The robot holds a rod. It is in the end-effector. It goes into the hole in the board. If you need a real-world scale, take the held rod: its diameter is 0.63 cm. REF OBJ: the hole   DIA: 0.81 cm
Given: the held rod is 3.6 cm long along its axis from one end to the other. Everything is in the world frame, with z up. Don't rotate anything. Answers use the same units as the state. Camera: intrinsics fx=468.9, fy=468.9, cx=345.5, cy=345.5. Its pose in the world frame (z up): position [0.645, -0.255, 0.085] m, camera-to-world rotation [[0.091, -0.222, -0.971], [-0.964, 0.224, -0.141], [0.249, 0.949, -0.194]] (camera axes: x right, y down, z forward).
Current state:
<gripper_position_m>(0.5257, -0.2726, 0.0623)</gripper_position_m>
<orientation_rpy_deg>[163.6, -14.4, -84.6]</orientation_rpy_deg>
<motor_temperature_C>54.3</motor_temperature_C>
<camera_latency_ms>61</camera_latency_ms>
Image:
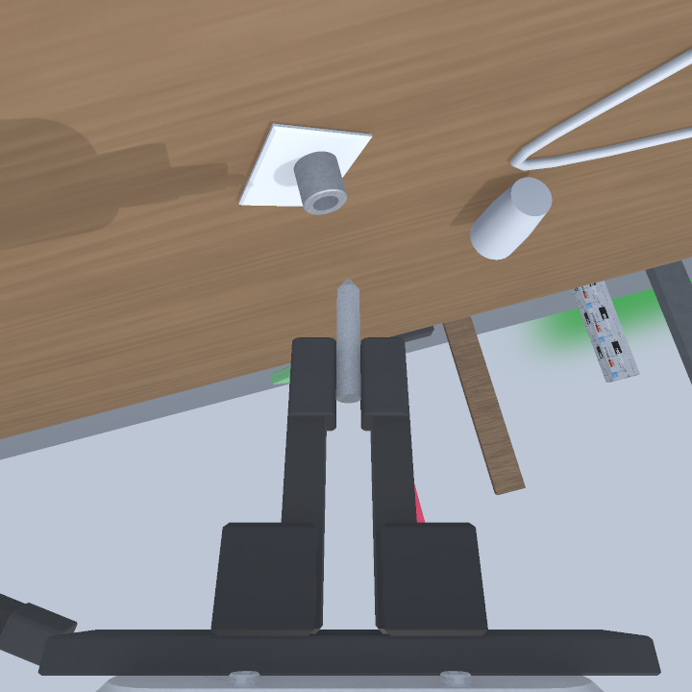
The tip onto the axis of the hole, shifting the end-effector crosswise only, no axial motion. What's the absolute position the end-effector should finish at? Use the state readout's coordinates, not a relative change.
(0.5230, -0.2726, 0.0623)
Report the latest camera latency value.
61 ms
